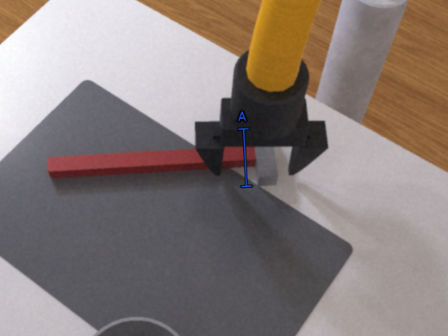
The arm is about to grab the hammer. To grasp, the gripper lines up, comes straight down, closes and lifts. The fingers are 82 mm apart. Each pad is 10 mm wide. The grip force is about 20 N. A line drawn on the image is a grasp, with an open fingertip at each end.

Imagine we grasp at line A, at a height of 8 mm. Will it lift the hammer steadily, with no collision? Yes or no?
Yes
